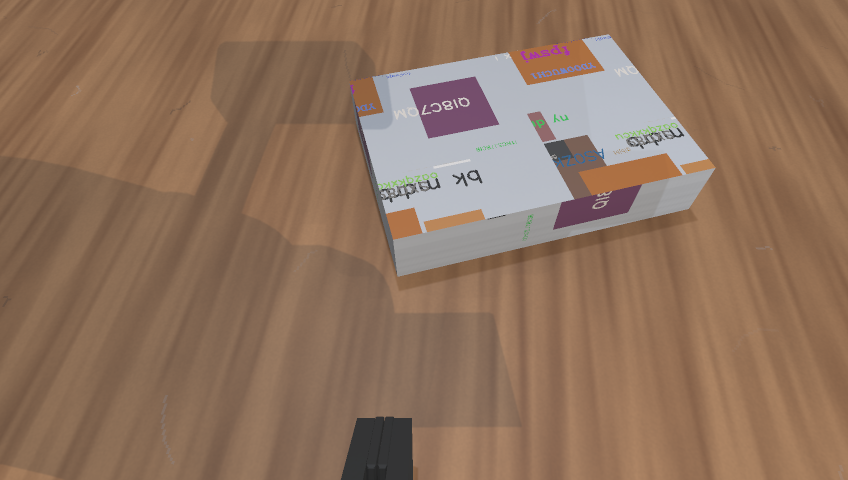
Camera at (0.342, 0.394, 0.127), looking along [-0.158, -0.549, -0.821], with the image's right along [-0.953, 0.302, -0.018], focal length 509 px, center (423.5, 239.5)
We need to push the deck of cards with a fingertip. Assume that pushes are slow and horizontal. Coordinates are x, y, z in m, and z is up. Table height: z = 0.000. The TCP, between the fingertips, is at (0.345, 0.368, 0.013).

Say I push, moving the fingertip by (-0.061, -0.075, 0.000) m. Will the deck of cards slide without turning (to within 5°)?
No
